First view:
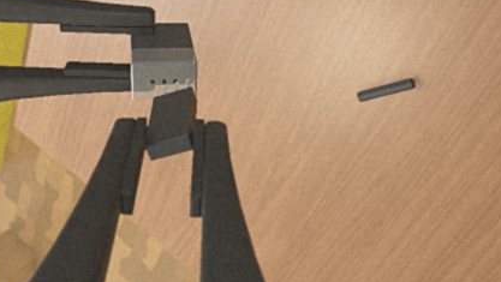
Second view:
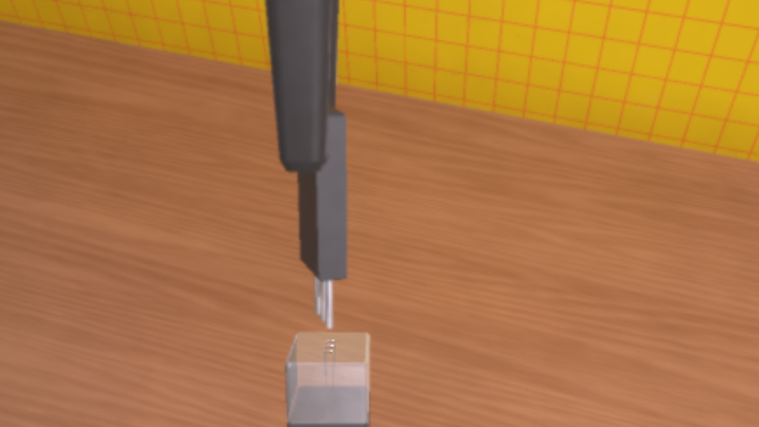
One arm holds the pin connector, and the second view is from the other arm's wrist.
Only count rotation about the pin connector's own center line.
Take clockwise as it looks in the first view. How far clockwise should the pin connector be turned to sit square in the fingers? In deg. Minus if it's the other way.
19.9

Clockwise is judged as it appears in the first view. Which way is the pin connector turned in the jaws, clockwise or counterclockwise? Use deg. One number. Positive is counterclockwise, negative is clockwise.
19.9

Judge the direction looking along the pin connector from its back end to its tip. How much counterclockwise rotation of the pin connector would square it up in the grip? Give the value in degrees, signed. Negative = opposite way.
-19.9

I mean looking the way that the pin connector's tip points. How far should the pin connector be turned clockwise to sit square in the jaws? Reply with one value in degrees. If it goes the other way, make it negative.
19.9
